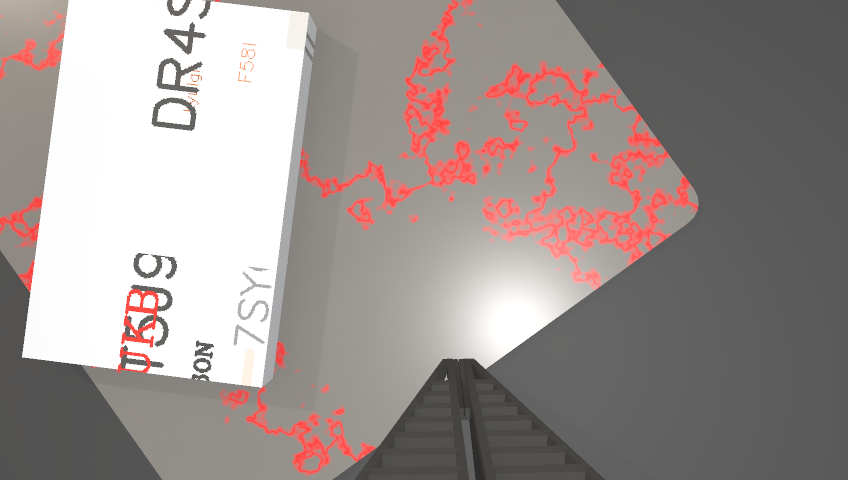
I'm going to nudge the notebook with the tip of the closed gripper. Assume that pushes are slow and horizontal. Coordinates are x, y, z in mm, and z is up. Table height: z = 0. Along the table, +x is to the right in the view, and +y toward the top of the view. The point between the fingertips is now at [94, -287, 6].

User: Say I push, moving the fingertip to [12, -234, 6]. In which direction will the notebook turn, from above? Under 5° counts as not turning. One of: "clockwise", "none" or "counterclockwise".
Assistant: none

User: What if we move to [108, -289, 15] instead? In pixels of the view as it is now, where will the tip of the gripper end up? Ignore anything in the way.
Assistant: [500, 377]

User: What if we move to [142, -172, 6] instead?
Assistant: [588, 48]
